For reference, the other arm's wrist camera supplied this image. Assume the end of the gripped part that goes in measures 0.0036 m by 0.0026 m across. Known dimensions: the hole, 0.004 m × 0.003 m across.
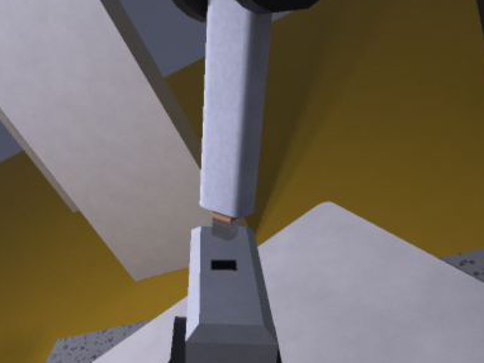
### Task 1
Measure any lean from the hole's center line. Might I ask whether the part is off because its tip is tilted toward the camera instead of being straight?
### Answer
Yes
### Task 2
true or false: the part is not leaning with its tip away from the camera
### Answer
true
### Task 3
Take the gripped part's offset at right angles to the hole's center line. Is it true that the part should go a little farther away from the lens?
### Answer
No
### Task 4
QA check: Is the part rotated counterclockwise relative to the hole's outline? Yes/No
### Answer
No
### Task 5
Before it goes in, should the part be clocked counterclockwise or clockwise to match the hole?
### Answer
counterclockwise
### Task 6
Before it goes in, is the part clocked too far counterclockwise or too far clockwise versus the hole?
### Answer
clockwise
